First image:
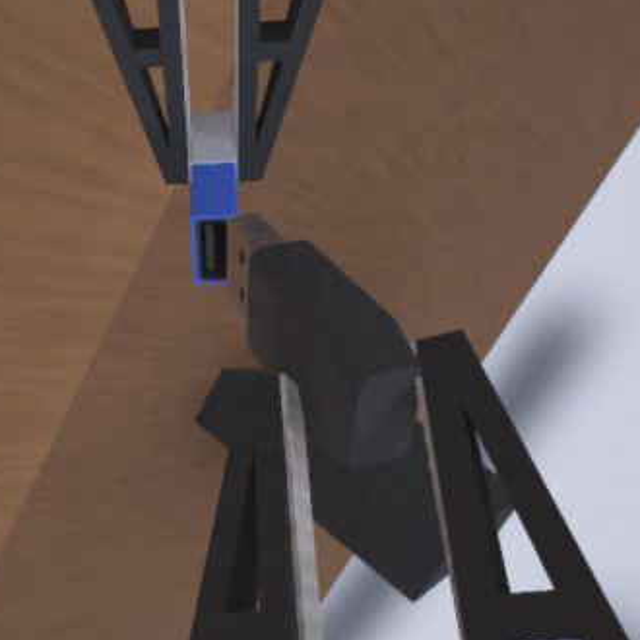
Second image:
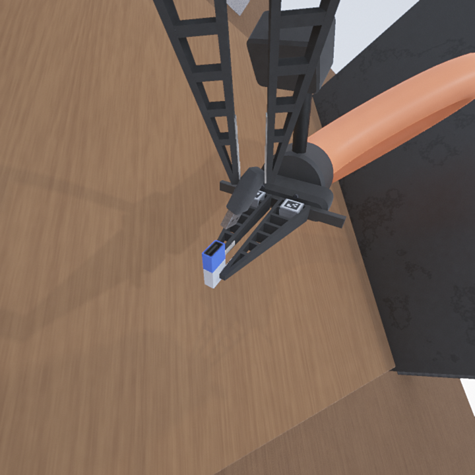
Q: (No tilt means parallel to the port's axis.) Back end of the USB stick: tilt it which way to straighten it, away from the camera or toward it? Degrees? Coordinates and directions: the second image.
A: Toward the camera, 2°

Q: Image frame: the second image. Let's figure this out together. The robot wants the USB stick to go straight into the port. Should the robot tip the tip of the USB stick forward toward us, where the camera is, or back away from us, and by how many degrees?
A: Back away from us, 2 degrees.

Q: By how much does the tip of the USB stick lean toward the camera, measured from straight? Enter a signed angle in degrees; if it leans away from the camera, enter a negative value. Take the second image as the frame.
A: 2°

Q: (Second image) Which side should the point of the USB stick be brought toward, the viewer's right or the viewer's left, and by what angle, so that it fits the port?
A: The viewer's right, 25°

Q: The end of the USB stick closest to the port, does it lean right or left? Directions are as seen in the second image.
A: It leans left.

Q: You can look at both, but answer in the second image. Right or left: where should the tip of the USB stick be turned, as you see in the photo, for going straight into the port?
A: right

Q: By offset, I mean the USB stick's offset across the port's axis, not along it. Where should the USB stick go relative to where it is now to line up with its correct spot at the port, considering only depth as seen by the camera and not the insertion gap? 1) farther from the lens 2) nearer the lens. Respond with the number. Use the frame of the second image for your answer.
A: 2

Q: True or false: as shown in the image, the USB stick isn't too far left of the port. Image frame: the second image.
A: True

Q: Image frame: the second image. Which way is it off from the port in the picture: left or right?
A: Right

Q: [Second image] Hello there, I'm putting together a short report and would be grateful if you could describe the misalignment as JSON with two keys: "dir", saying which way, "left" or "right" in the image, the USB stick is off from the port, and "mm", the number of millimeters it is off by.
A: {"dir": "right", "mm": 9.0}

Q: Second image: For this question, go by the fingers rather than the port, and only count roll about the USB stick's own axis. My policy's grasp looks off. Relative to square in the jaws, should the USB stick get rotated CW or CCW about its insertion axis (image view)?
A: CCW

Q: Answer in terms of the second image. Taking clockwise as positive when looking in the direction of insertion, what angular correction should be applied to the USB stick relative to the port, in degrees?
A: -4°

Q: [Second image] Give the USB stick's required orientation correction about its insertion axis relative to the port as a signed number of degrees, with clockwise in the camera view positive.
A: -4°

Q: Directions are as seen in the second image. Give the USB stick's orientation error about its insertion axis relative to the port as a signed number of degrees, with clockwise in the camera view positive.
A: 4°
